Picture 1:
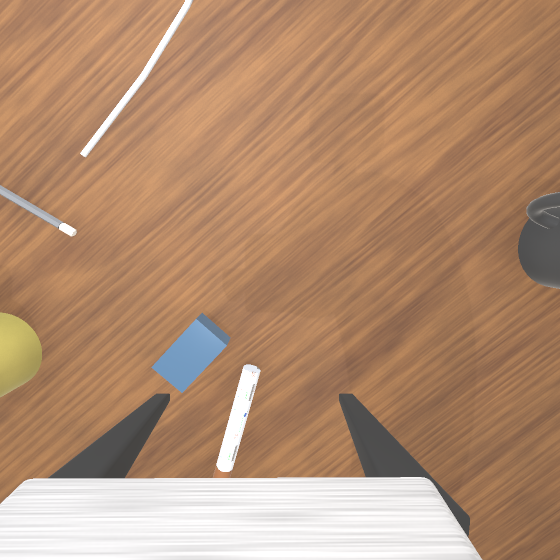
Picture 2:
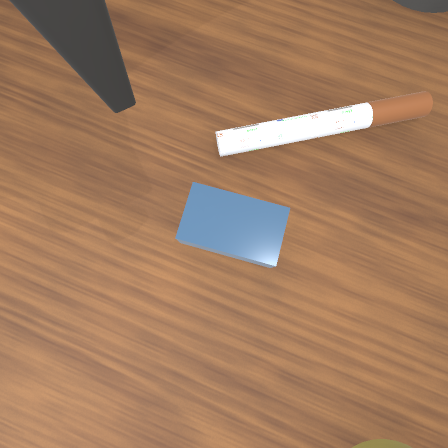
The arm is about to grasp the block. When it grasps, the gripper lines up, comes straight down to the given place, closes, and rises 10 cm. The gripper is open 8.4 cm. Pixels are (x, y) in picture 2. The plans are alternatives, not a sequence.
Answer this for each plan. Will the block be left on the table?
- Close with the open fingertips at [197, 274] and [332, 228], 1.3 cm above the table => Yes
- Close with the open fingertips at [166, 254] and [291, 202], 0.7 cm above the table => No
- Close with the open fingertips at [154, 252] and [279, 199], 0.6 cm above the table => No
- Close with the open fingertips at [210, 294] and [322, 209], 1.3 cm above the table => Yes
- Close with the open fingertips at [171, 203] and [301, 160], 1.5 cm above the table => Yes
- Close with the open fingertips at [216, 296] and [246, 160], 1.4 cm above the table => No
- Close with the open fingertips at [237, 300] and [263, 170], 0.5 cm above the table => No
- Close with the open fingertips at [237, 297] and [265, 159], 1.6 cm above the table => No
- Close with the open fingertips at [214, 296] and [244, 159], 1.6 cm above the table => No
